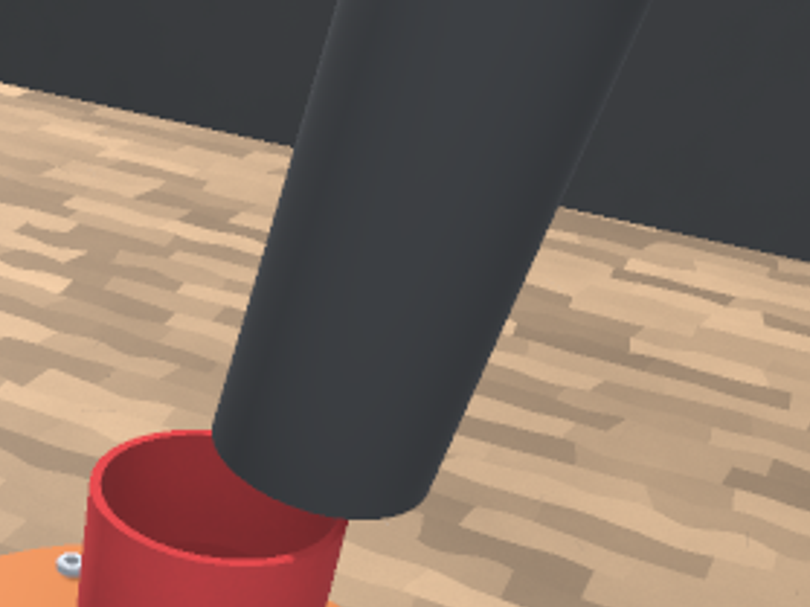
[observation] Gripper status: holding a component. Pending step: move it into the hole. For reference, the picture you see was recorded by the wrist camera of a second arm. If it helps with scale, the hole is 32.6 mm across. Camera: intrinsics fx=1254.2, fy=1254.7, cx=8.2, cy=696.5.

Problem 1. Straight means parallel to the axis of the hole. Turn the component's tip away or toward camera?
toward

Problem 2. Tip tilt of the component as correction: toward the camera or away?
As correction, the tip should be tilted 2.3° toward the camera.

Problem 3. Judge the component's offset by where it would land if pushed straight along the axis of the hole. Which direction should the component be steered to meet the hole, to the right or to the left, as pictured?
It should be steered to the left.

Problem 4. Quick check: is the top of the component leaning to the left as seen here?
No.

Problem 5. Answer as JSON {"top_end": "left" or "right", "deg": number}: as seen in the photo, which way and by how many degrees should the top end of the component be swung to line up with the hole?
{"top_end": "left", "deg": 6.3}

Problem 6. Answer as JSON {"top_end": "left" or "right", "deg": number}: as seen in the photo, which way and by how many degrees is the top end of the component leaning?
{"top_end": "right", "deg": 6.3}

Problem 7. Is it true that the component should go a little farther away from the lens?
No

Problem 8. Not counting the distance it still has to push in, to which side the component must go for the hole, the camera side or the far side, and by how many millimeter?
To the camera side, 9 mm.
